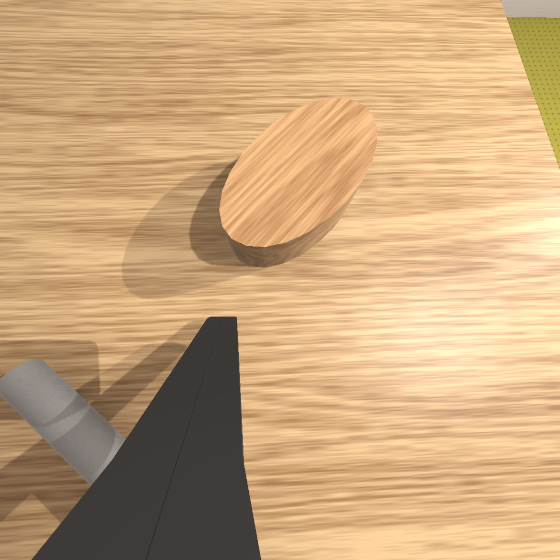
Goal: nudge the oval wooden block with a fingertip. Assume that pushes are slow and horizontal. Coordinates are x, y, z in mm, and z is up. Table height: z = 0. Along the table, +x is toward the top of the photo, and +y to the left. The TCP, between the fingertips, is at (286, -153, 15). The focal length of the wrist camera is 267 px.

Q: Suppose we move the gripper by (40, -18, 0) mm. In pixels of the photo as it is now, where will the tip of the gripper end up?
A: (264, 239)

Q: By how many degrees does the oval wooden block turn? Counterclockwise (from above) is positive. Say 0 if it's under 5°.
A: 0
